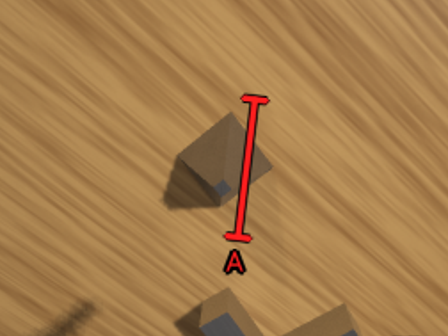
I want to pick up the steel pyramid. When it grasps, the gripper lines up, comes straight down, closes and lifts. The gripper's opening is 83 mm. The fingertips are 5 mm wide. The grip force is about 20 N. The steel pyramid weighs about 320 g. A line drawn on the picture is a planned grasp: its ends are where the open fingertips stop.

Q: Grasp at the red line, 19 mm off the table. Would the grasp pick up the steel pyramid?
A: No.
